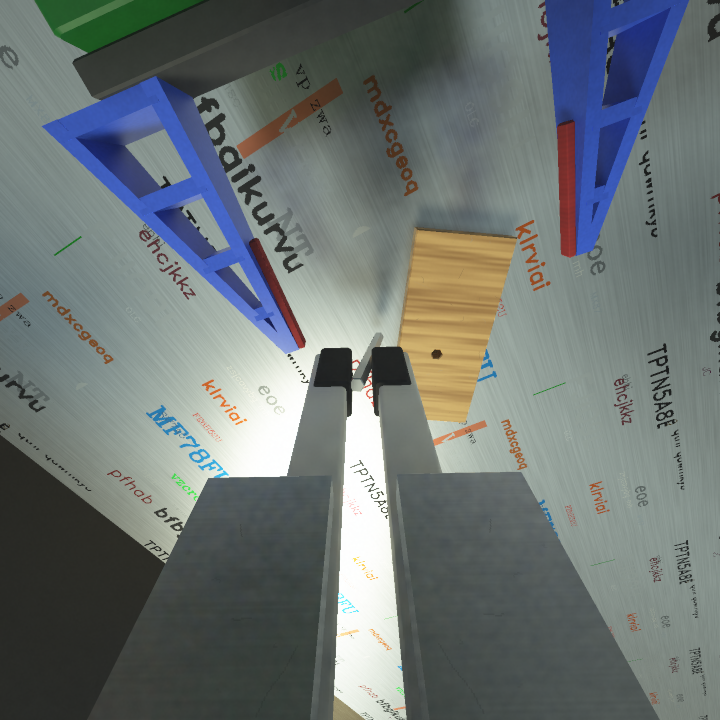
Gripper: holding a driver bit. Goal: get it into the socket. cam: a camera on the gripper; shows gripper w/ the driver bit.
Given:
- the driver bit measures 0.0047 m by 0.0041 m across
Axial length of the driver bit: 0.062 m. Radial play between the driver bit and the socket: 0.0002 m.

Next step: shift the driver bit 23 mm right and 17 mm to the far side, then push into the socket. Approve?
No. Swing the driver bit's rear end 4 degrees right and 13 degrees to the far side, pivoting on its tip. Turn it 6 degrees clockwise, as seen from its rear end. Then make that move, and slide it straight in.
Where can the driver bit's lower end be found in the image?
[378, 336]
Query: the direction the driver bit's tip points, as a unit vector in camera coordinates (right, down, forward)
[0.15, -0.28, 0.95]
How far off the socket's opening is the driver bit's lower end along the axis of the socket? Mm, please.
1 mm
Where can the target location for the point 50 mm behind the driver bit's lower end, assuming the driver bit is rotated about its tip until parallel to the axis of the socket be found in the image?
[384, 398]
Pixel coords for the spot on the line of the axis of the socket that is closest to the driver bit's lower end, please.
[437, 354]
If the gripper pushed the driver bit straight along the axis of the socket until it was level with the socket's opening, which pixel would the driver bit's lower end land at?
[378, 336]
